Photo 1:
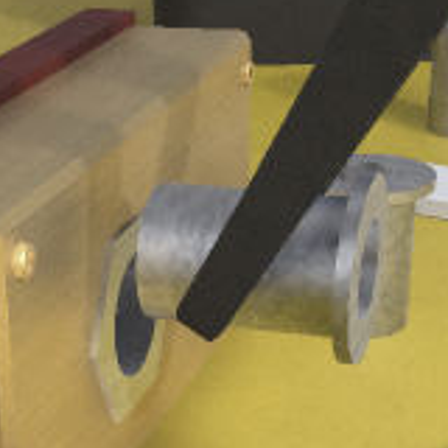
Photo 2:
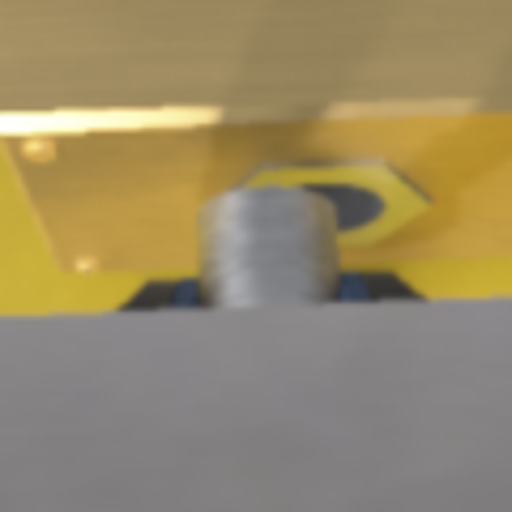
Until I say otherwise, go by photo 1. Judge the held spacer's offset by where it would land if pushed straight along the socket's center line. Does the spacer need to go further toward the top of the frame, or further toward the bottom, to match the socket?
Further toward the bottom
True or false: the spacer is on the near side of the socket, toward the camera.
True
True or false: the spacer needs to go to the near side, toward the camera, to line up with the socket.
False
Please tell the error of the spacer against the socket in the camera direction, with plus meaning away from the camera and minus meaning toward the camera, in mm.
-11.7 mm
